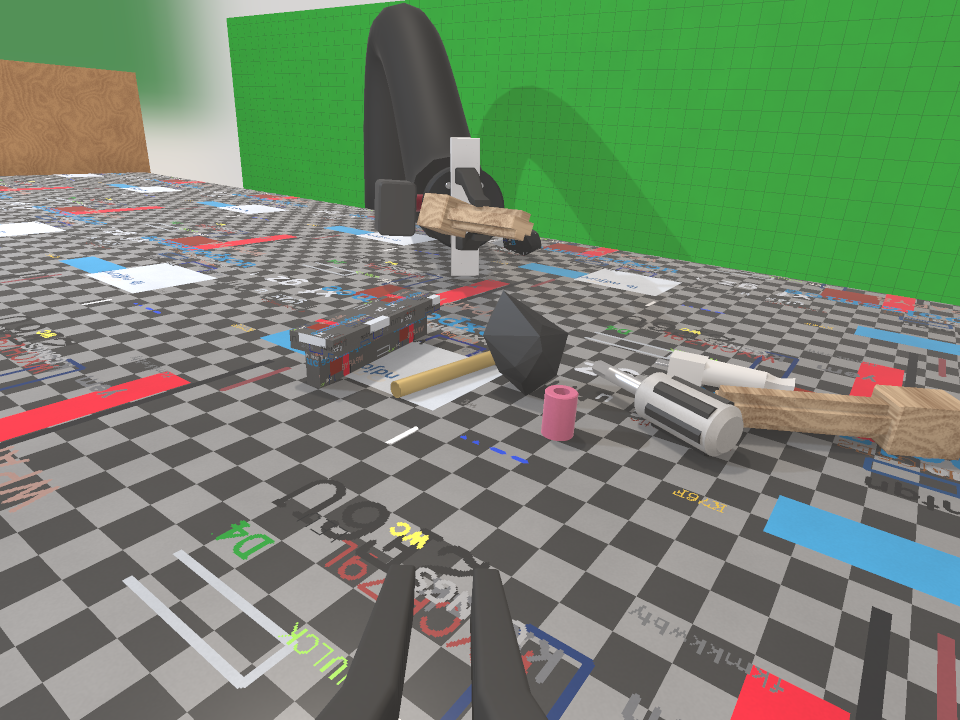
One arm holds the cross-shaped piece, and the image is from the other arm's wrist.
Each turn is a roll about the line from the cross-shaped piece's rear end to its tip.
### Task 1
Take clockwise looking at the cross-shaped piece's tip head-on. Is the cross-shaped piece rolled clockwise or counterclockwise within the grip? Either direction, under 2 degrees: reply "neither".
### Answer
Clockwise
